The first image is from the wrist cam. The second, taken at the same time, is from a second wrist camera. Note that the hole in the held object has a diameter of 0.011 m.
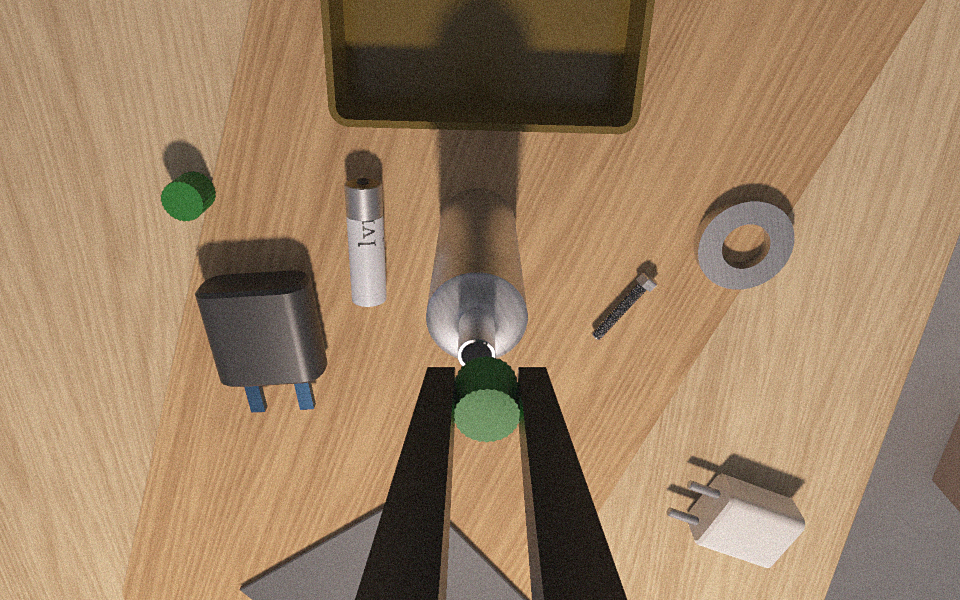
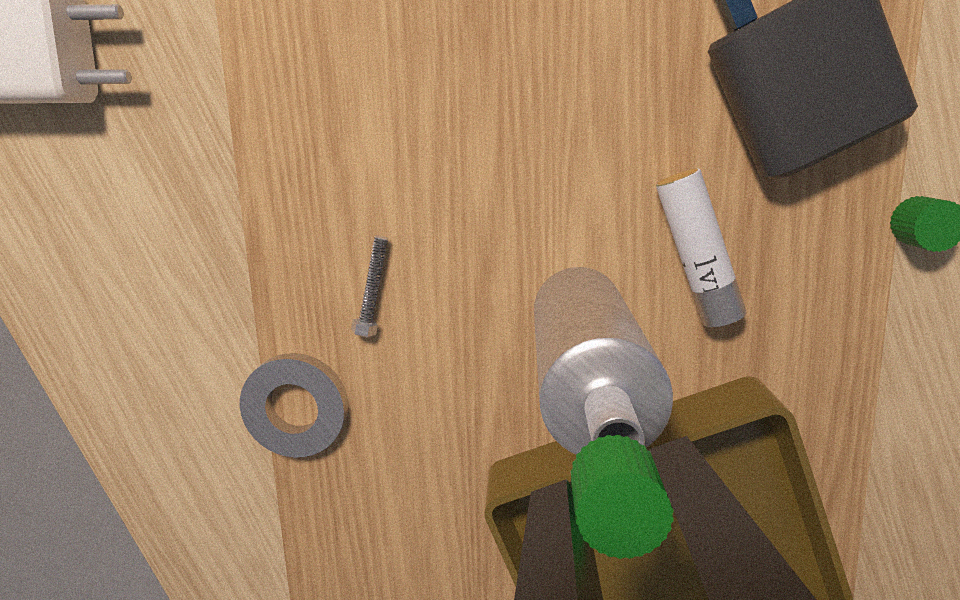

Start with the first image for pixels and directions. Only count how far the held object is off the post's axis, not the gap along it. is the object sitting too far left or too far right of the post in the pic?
too far right

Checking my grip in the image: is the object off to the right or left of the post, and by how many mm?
Right, 2.5 mm

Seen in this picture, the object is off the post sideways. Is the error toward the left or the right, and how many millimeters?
Toward the right, 2.5 mm
